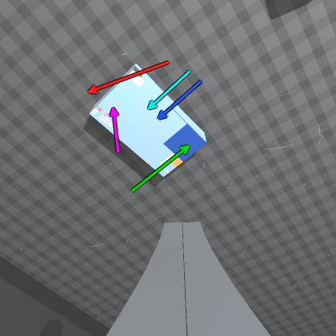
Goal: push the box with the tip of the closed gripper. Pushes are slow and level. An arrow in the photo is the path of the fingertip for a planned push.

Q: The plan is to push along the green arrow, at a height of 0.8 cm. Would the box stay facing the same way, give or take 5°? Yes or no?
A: No
